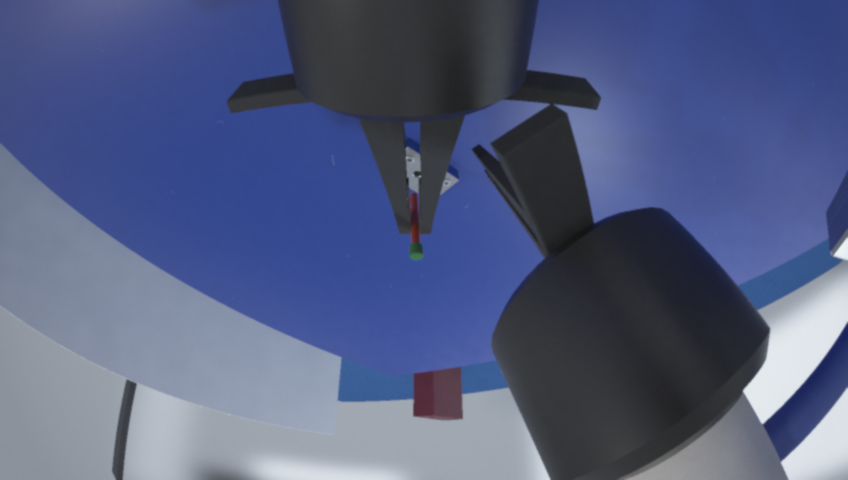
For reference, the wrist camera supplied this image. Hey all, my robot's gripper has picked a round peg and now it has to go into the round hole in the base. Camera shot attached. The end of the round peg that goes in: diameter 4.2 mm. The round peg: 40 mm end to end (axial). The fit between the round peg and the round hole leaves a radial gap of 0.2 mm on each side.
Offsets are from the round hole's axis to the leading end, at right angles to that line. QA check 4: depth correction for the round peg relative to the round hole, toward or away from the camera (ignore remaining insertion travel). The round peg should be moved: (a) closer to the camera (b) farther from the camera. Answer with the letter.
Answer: b

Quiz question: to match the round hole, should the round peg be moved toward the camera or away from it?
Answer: Away from it

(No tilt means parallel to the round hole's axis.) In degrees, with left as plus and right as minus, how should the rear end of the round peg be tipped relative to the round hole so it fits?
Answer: +3°

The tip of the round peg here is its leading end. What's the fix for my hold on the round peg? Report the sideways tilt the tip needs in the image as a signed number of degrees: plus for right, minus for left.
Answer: 3°

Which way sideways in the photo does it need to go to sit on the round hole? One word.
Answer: right
